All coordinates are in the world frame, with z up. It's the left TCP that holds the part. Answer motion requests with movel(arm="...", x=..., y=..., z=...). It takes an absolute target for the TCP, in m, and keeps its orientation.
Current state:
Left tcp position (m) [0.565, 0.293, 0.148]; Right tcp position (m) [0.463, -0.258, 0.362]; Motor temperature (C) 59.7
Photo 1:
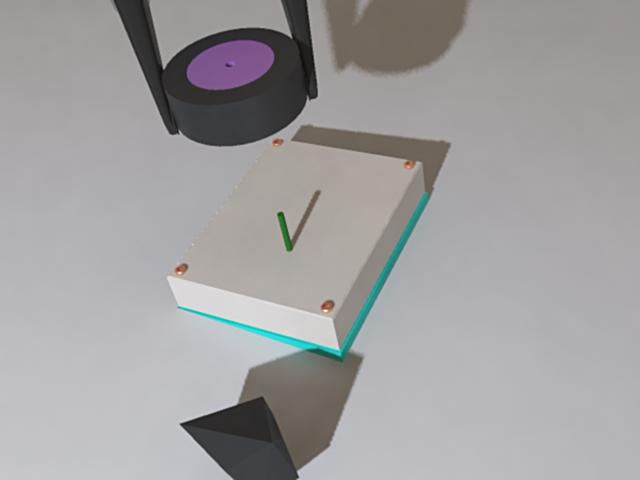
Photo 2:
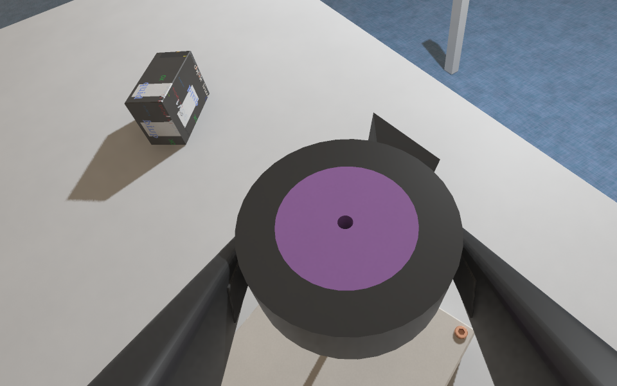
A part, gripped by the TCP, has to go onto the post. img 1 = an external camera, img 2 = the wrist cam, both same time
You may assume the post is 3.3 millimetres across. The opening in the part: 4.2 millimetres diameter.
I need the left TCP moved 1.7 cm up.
movel(arm="left", x=0.565, y=0.293, z=0.165)
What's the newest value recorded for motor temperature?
59.7 C
